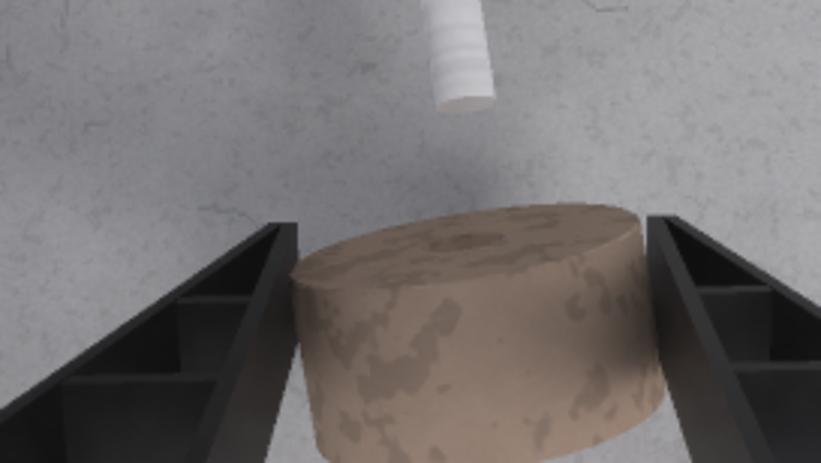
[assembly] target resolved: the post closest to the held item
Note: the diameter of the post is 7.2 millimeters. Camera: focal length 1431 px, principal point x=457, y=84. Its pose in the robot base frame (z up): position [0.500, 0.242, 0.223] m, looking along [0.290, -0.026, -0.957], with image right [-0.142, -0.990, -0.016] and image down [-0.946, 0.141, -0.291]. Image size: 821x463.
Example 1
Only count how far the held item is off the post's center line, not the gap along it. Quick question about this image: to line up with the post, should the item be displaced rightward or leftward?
It should be displaced rightward.
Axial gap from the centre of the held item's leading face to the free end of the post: 17 mm
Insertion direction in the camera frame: [-0.14, -0.95, 0.29]
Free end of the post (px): x=466, y=105
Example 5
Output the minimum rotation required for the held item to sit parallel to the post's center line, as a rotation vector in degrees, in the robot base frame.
[0, 21, -1]
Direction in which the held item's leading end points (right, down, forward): [-0.16, -0.98, -0.08]
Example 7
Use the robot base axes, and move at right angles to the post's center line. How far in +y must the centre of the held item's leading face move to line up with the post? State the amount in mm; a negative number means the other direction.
-3
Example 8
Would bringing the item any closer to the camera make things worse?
Yes
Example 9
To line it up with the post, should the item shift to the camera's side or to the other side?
the other side
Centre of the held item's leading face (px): x=463, y=242
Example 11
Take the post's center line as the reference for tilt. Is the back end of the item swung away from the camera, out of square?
Yes
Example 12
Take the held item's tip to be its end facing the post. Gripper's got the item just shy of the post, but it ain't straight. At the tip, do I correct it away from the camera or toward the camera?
Away
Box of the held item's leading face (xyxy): [287, 203, 639, 290]
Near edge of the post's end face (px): x=465, y=96
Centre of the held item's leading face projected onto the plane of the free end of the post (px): x=442, y=102
